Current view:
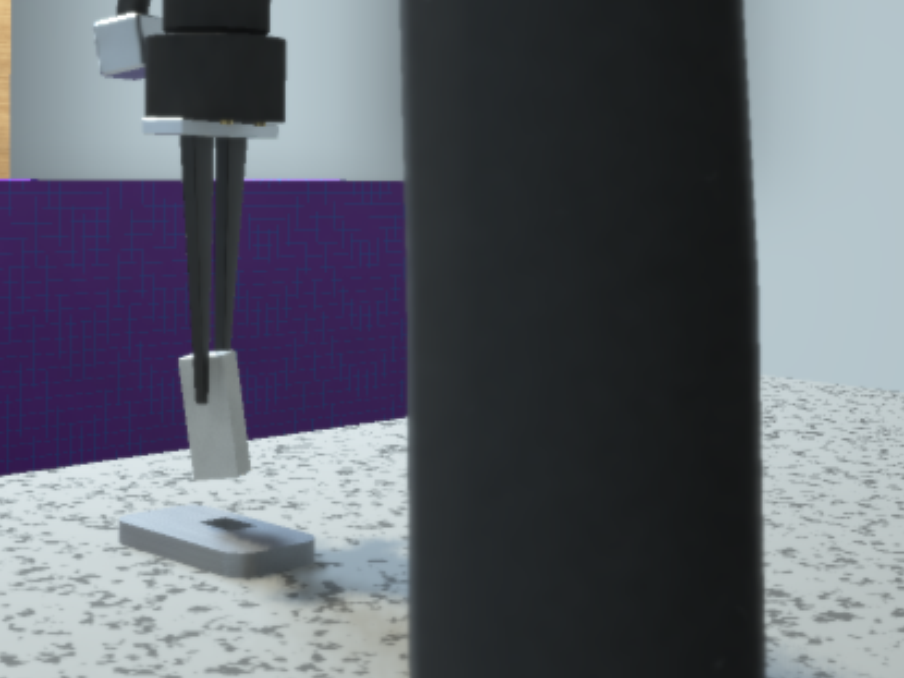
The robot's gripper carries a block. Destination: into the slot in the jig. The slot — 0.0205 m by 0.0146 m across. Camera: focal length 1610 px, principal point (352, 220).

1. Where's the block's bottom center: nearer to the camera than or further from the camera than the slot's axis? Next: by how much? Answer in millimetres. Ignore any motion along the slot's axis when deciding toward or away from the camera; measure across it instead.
Can't tell exactly from this view: probably between 11 mm nearer and 6 mm further. A closer look or another angle would help.

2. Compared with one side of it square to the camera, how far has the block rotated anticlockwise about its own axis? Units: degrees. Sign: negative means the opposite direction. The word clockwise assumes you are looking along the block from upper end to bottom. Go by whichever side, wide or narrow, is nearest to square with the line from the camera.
-25

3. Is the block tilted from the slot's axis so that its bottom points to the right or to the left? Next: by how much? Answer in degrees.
right, 8°

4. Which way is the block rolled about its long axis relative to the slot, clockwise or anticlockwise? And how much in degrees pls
anticlockwise, 27°

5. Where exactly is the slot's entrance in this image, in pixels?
(227, 524)

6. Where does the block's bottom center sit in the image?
(223, 476)

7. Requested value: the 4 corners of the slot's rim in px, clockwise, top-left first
(197, 522), (225, 517), (257, 525), (229, 531)

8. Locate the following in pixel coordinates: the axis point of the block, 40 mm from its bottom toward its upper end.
(210, 378)

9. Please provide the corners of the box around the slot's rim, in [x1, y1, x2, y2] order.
[197, 517, 257, 531]

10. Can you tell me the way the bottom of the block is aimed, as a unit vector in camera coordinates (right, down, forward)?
[0.13, 0.99, 0.02]

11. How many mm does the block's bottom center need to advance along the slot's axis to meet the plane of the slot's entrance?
20 mm

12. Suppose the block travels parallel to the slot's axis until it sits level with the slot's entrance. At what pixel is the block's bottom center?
(222, 525)

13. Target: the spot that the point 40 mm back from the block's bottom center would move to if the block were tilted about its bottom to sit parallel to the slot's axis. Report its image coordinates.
(224, 377)
